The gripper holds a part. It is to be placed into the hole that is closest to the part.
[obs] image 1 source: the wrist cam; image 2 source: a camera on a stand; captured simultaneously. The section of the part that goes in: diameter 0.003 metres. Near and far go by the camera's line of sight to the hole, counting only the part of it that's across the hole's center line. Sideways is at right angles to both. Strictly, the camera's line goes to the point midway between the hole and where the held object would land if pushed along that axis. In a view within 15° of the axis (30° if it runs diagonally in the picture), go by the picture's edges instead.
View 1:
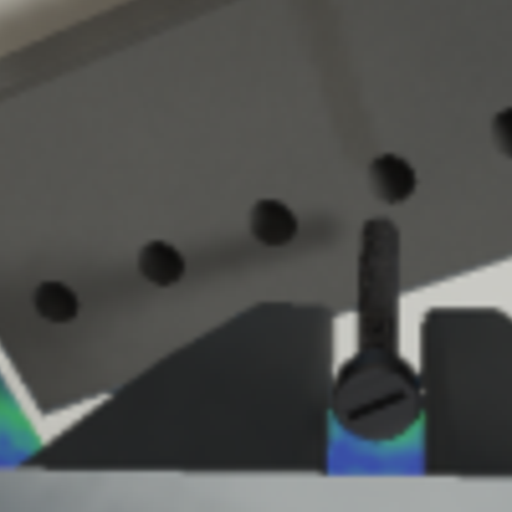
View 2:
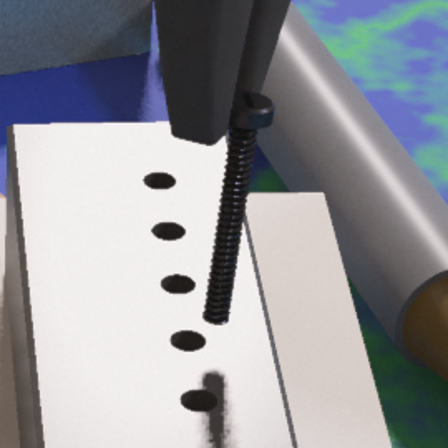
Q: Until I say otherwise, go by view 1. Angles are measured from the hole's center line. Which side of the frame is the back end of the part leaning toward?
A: Right

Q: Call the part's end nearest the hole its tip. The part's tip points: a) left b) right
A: a

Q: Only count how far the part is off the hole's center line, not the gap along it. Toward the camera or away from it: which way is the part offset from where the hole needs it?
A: Away

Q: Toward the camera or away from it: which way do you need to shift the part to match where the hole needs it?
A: Toward
